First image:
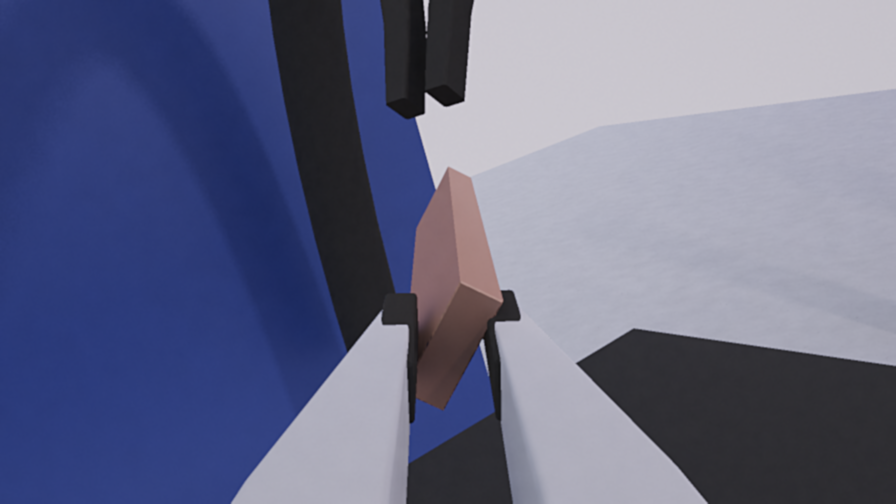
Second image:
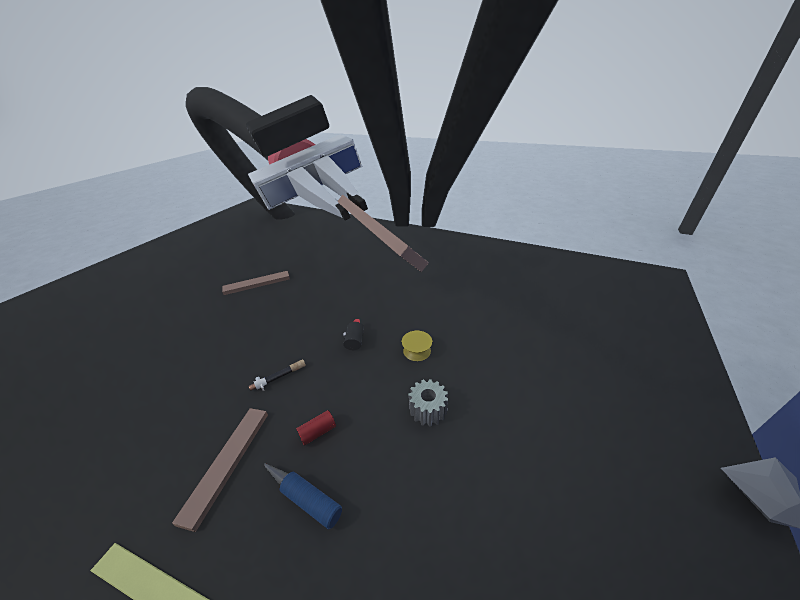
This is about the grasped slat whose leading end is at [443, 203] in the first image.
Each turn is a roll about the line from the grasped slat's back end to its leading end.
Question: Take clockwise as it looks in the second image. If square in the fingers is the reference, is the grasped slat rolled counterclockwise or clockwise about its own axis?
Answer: counterclockwise
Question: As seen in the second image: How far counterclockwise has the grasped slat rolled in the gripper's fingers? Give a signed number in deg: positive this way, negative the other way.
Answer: 28
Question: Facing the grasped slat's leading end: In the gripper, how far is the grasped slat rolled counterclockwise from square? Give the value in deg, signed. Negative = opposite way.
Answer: 28
